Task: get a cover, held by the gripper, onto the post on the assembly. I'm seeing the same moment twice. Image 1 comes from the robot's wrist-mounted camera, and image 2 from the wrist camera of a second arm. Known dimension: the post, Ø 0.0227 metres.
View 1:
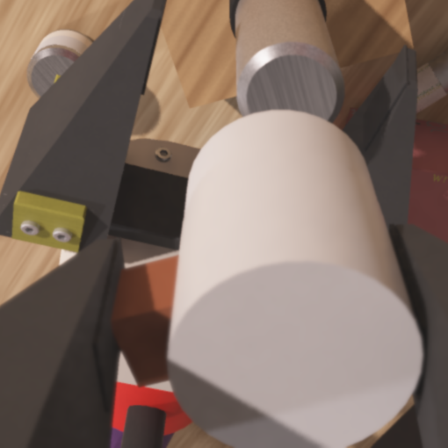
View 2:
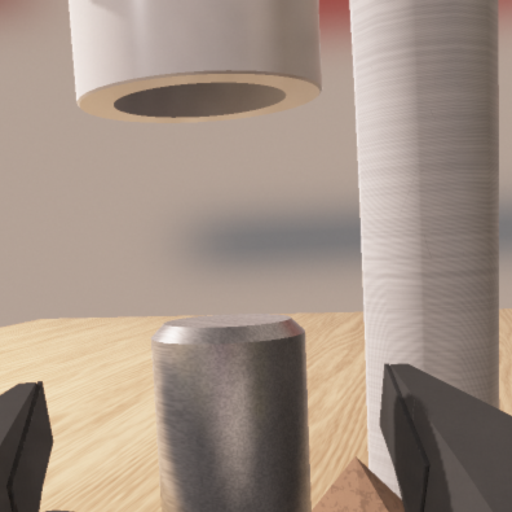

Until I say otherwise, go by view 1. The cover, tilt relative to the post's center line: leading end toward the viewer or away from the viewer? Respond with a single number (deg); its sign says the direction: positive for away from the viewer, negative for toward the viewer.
1

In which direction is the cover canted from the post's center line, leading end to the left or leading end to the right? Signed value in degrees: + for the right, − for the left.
0

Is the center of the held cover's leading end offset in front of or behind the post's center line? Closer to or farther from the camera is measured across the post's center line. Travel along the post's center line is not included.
behind
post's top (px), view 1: [291, 97]
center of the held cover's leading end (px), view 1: [279, 193]
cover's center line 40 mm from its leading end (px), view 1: [292, 338]
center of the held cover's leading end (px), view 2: [200, 101]
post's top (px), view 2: [227, 320]
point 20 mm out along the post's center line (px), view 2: [220, 181]
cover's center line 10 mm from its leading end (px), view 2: [195, 23]
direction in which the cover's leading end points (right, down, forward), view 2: [0.06, 0.99, 0.12]
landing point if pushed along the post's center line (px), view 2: [211, 325]
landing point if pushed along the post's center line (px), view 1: [271, 122]
